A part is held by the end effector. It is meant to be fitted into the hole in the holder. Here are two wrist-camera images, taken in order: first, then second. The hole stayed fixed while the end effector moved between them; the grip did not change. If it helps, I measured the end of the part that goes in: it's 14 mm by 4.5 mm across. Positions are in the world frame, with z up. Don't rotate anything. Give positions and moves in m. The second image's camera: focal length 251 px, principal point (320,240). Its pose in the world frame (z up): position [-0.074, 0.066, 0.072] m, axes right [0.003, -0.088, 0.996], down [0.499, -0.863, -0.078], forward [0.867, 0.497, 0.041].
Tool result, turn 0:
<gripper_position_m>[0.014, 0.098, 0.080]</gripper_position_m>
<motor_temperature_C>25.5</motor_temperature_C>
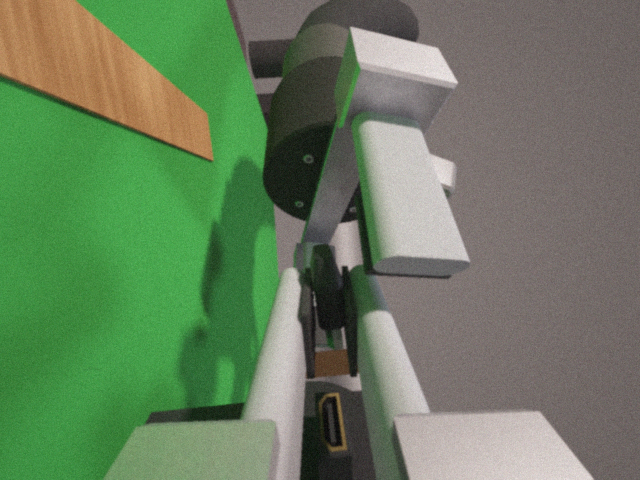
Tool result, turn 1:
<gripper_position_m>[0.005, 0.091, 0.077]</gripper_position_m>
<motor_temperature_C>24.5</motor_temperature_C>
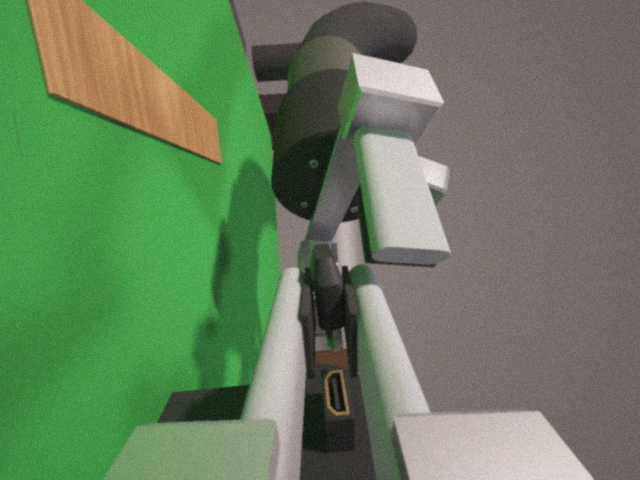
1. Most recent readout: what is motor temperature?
24.5 C
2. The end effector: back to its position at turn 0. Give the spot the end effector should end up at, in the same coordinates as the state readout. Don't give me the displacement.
[0.014, 0.098, 0.080]
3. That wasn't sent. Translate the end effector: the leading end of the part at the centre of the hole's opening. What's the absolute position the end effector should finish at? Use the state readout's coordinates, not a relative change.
[0.023, 0.075, 0.077]
